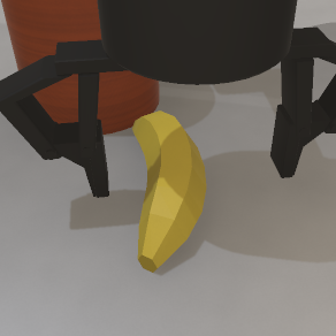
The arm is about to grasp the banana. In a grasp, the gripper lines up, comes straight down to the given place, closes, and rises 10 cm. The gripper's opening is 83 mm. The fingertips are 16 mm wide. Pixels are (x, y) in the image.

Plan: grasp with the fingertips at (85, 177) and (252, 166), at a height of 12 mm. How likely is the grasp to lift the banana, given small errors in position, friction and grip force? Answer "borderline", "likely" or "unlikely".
borderline
